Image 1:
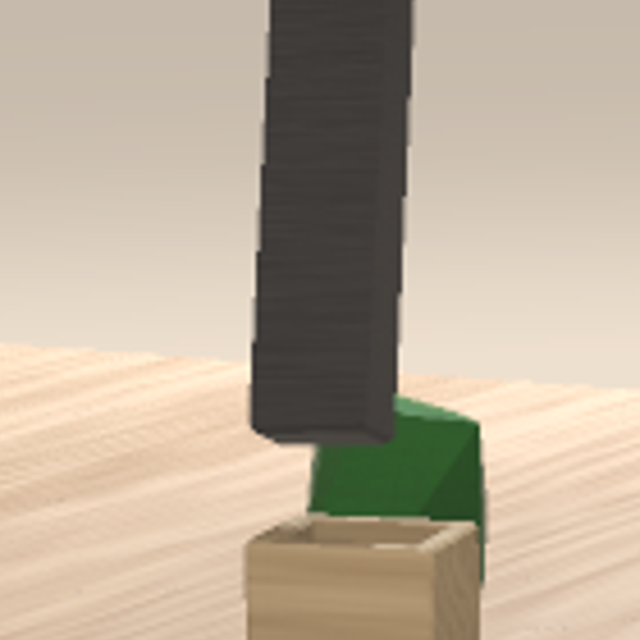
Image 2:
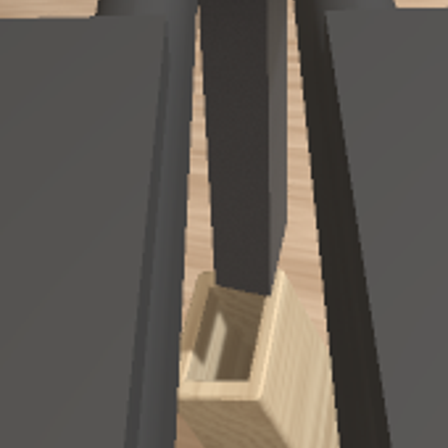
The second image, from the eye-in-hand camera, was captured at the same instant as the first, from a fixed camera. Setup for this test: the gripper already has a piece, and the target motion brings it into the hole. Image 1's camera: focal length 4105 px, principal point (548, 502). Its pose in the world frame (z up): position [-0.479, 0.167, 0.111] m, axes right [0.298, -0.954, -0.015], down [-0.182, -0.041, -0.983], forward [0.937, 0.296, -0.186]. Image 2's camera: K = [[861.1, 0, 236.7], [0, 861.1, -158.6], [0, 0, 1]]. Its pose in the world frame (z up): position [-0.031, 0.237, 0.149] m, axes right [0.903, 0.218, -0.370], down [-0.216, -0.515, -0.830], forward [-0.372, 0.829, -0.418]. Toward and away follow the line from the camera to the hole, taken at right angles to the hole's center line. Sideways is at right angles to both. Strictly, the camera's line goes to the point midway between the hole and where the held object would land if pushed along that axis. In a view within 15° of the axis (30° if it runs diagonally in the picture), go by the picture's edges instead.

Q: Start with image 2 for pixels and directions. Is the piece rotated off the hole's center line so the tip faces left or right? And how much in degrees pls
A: 17 degrees left

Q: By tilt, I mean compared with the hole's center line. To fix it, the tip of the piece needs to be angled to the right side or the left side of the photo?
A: It needs to be angled to the right side.

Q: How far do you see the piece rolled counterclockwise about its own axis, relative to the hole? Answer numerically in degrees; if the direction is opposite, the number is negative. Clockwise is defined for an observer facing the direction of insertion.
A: 0

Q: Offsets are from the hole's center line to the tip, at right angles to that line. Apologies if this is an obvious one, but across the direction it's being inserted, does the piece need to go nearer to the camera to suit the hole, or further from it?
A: nearer

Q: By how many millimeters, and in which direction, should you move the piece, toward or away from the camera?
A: 0.9 mm toward the camera

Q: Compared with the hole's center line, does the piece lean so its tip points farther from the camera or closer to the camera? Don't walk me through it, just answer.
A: Farther

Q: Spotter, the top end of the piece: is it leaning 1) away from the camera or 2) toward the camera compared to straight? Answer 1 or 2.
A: 2
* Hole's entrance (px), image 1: (362, 531)
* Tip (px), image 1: (321, 439)
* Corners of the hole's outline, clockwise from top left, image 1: (276, 538), (312, 519), (447, 525), (414, 544)
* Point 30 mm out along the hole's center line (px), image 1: (355, 235)
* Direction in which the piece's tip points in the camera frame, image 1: [-0.04, 0.99, -0.16]
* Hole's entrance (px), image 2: (226, 329)
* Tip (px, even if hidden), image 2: (252, 255)
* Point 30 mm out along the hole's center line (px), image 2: (145, 201)
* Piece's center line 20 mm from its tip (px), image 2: (249, 164)
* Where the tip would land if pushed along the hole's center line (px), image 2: (271, 288)
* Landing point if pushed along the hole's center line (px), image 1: (323, 517)

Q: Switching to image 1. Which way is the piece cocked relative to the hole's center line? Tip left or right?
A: Left

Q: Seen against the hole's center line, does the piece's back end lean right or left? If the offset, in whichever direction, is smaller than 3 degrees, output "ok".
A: Right
